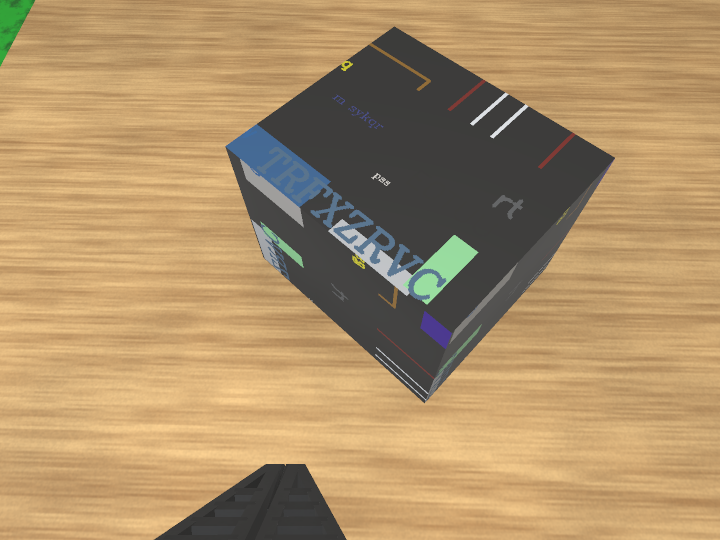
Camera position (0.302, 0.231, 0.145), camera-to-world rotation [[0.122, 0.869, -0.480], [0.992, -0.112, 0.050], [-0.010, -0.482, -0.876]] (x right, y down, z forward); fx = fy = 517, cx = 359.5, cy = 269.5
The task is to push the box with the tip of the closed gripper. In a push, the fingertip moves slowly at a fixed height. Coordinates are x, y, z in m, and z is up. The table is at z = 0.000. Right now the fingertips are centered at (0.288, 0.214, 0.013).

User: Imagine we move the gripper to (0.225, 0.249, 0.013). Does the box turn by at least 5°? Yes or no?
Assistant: No

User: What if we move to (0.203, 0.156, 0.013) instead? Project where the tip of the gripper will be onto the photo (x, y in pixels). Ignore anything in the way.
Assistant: (85, 226)

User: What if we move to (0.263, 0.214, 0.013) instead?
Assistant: (280, 390)

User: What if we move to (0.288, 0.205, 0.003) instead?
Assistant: (256, 506)

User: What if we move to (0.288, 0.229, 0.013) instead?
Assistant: (351, 489)

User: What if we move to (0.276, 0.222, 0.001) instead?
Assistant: (320, 449)
